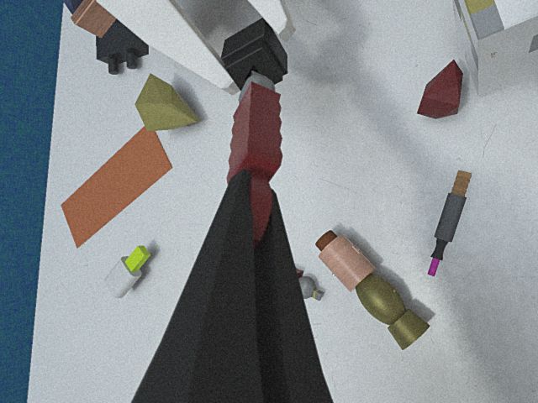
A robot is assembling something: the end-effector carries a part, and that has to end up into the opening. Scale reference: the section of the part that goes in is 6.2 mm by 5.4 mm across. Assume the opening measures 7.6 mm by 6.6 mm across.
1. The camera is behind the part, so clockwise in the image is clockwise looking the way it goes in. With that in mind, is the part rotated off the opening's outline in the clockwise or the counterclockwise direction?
It's rotated off in the counterclockwise direction.
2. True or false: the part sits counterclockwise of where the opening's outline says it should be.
True.
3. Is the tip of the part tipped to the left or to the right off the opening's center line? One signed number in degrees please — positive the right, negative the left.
-1
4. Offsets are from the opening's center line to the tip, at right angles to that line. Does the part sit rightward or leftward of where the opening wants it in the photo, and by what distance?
Rightward, 1.5 mm
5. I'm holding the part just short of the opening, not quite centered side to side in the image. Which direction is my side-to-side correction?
Leftward.
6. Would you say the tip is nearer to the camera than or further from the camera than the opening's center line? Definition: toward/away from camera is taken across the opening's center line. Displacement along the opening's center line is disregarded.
nearer
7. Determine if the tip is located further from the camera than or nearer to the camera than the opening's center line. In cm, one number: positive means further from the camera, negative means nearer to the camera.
-0.27
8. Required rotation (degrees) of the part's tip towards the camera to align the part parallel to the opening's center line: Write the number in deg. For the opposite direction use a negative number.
-2
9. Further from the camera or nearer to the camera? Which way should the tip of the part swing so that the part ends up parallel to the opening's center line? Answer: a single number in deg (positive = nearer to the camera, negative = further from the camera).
-2
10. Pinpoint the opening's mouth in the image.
[253, 74]
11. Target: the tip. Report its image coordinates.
[257, 77]
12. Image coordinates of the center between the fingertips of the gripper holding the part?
[254, 182]
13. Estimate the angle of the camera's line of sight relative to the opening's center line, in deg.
29
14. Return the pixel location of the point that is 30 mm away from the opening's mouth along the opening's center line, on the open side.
[249, 119]
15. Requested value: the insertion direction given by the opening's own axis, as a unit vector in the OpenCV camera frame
[0.02, -0.72, 0.69]
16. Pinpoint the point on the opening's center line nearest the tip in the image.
[253, 83]
